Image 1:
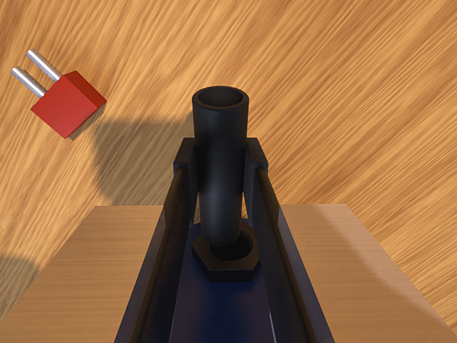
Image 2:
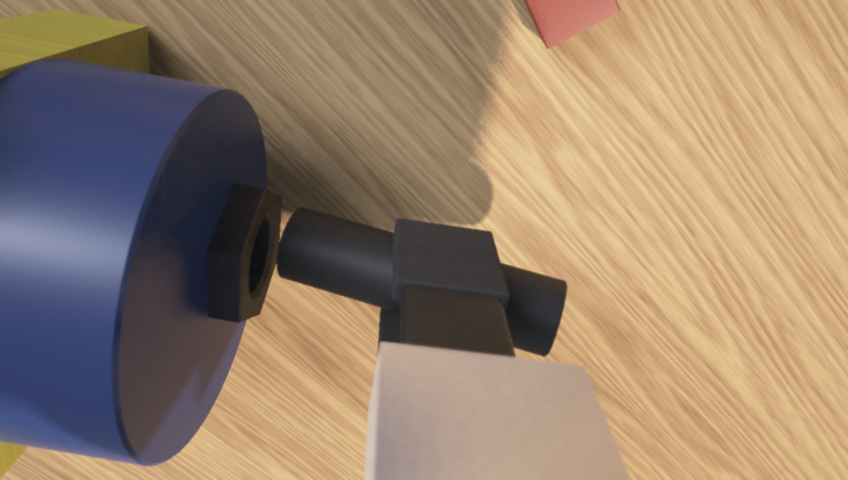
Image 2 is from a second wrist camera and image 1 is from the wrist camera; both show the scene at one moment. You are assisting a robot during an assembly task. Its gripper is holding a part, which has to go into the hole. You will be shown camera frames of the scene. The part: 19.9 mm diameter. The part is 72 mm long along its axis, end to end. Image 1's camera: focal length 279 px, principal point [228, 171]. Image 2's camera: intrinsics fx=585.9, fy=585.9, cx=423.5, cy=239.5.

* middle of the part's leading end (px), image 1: [220, 229]
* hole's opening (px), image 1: [229, 243]
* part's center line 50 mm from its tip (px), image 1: [220, 148]
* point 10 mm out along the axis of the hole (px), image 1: [230, 228]
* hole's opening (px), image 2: [262, 255]
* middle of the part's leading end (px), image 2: [293, 242]
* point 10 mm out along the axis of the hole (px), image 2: [299, 262]
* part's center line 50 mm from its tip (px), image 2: [473, 295]
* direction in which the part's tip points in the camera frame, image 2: [-0.95, -0.27, 0.14]
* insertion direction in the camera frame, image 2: [-0.98, -0.18, -0.02]
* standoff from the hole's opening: 7.6 mm
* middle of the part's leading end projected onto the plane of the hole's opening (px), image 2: [265, 237]
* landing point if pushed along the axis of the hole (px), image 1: [220, 241]
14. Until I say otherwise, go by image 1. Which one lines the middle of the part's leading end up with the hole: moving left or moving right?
right
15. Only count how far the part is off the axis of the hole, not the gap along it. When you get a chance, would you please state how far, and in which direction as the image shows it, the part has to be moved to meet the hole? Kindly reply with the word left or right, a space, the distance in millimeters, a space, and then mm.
right 4.7 mm
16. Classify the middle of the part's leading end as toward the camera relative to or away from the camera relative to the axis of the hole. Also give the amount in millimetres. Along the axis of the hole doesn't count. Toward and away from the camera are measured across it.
away, 1.7 mm
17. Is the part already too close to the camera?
No
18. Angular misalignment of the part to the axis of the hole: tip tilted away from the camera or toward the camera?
away
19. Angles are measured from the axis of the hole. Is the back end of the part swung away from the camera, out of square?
No
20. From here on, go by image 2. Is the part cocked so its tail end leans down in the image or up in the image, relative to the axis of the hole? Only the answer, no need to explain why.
down
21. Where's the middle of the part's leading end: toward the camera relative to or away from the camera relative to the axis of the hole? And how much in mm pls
toward, 0.9 mm
